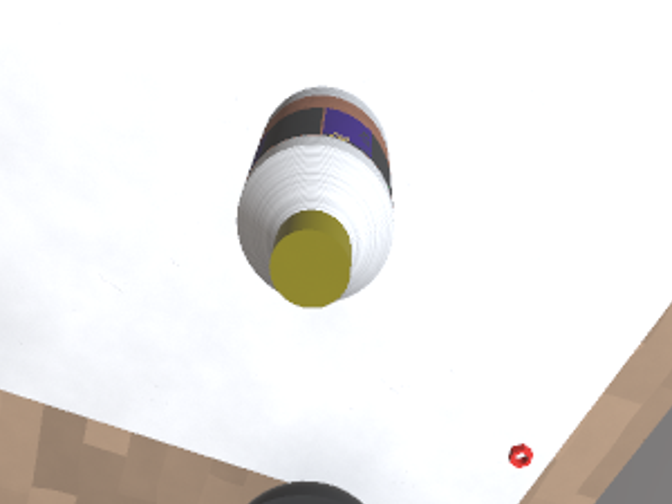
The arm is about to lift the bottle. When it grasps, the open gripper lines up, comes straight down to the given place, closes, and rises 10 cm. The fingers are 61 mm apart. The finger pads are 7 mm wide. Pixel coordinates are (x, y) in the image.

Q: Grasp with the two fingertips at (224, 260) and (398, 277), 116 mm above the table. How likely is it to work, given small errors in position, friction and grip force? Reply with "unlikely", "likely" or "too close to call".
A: likely
